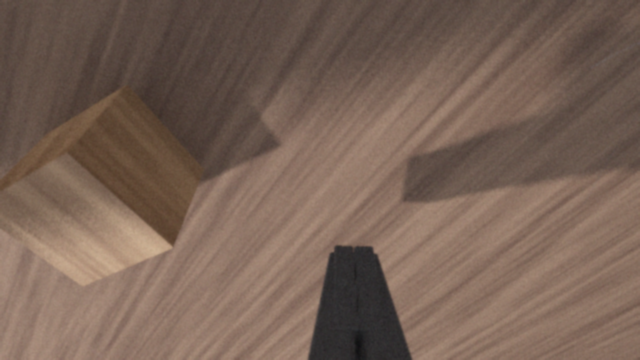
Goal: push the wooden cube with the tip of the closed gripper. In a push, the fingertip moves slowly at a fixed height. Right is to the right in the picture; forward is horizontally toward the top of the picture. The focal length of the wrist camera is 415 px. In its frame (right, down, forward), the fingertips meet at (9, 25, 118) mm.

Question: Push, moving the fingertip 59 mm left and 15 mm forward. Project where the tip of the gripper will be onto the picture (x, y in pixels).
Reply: (132, 227)

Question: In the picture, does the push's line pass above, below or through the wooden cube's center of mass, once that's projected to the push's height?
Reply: Through it

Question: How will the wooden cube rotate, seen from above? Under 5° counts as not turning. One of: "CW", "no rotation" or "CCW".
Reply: no rotation
